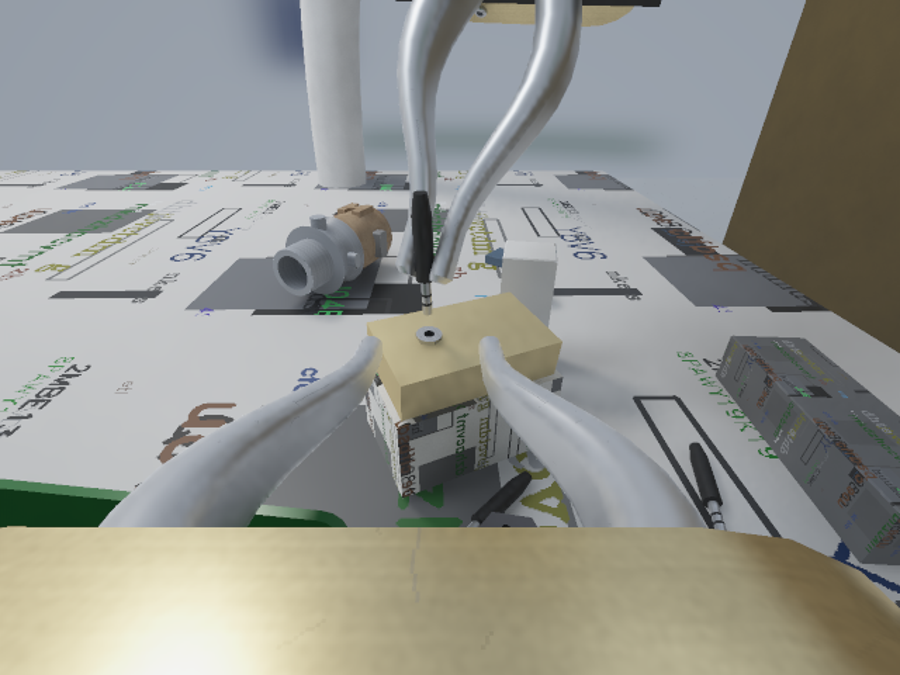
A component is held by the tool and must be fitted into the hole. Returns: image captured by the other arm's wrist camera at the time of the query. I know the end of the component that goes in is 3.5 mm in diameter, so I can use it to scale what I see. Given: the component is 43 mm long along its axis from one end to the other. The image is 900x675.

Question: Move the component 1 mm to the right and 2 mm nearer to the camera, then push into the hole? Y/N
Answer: No. Swing the component's back end 4 degrees to the right and 2 degrees nearer to the camera, pivoting on its tip. Then make that move, and slide it straight in.
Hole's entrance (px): (429, 333)
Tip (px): (427, 314)
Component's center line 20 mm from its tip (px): (424, 262)
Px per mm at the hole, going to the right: 2.8
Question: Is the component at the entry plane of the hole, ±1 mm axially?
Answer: No
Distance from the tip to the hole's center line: 2 mm
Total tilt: 5 degrees
